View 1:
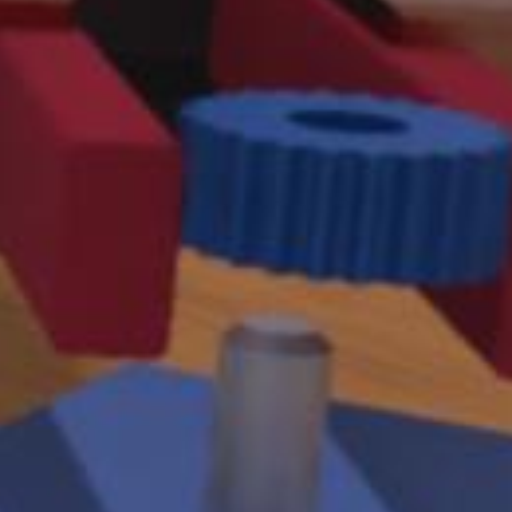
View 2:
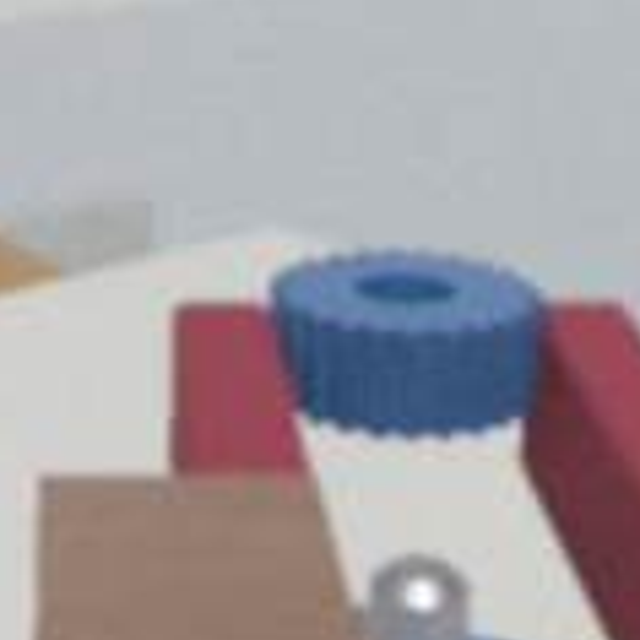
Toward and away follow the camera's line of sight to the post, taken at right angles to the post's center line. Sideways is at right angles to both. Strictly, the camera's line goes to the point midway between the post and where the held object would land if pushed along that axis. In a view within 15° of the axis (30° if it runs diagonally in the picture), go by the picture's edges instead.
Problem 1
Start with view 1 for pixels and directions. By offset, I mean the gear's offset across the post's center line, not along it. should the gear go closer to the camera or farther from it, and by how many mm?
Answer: farther from the camera, 14.6 mm
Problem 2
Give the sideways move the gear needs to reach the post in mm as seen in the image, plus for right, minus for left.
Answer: -3.3 mm
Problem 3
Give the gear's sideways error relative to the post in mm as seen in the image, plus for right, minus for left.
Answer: +3.3 mm
